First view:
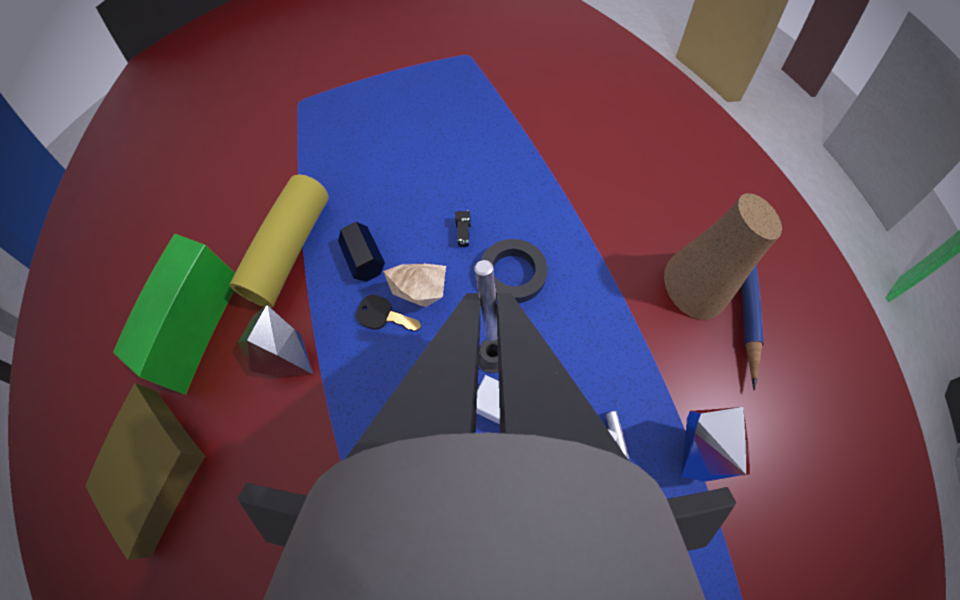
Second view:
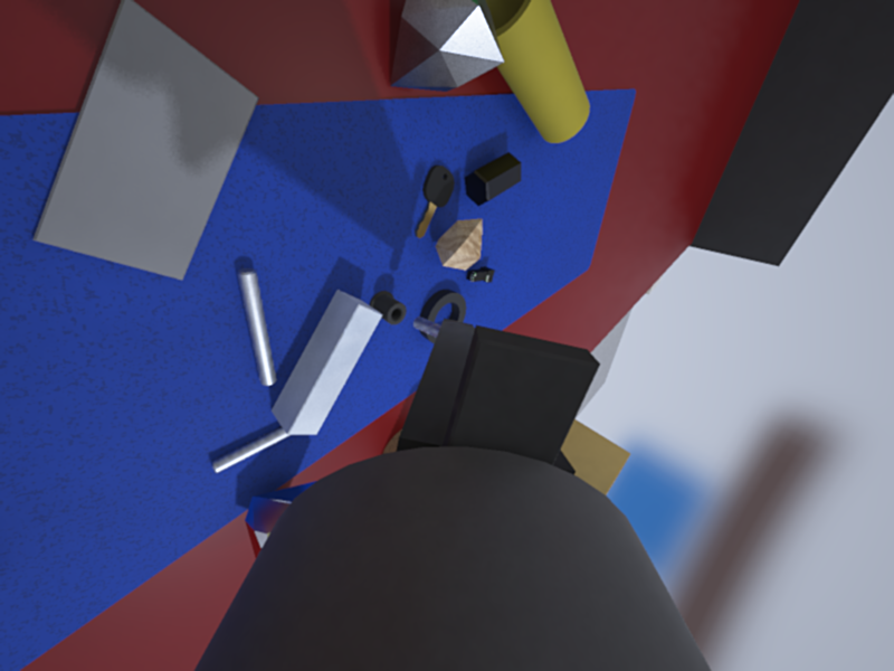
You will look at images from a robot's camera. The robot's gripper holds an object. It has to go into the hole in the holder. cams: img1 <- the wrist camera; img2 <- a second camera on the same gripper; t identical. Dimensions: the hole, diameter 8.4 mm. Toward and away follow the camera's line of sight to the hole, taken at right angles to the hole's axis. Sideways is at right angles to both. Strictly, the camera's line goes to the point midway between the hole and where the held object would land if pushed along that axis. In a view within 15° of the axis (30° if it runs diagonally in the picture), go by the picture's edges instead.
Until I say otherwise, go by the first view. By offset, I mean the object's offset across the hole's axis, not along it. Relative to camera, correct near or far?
Near
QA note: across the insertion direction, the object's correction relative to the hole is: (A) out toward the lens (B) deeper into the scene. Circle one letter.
A
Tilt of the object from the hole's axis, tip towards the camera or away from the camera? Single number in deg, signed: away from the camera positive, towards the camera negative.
-6
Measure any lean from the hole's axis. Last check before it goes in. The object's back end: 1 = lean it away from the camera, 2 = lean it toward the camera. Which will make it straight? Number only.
2
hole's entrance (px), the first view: (492, 350)
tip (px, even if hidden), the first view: (492, 334)
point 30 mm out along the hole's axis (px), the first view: (493, 333)
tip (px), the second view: (416, 321)
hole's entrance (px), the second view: (397, 314)
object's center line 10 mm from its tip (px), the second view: (428, 327)
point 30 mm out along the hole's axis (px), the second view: (427, 333)
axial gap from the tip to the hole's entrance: 14.4 mm
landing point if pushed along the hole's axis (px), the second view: (402, 313)
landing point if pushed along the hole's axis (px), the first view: (492, 342)
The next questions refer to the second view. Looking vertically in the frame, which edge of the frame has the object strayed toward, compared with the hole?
The top edge
